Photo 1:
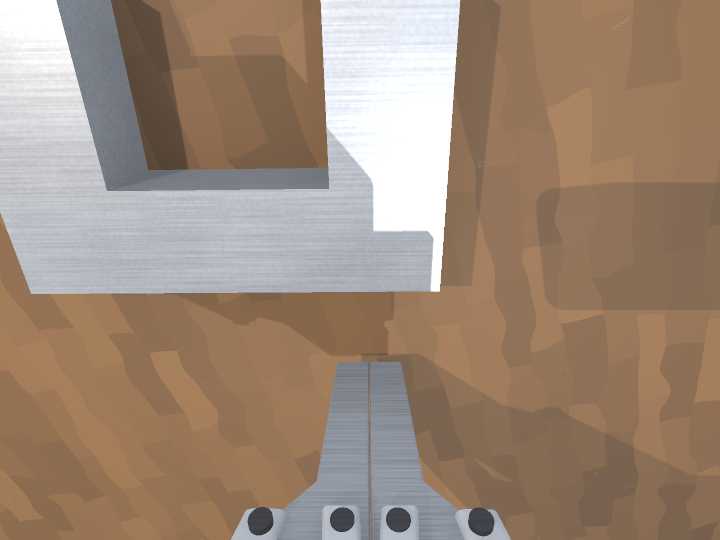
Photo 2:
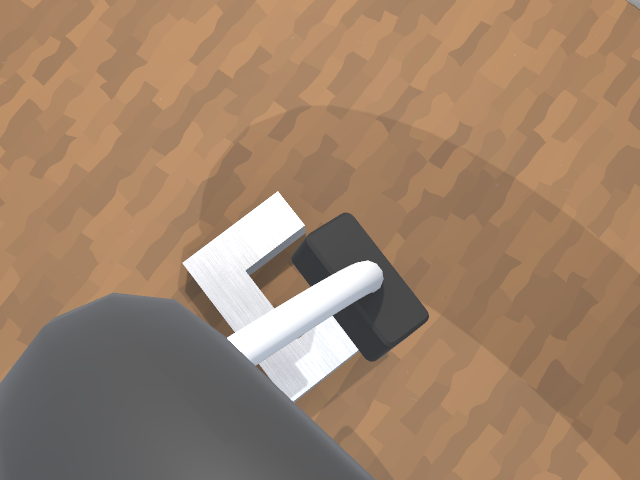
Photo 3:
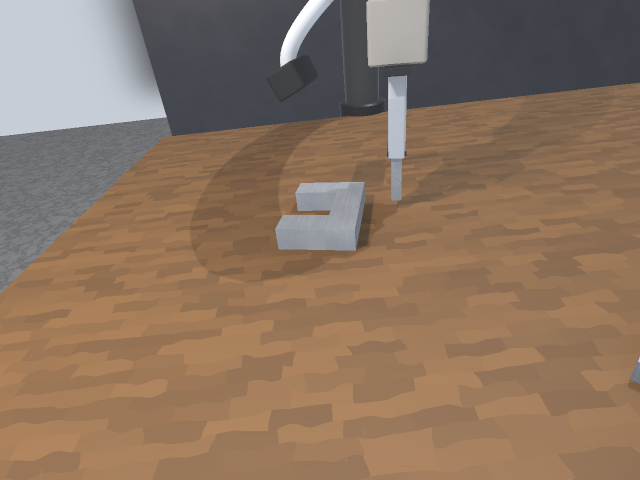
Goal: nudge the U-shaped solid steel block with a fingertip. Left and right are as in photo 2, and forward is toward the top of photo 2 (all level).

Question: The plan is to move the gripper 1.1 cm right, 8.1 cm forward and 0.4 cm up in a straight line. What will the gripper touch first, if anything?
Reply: The U-shaped solid steel block
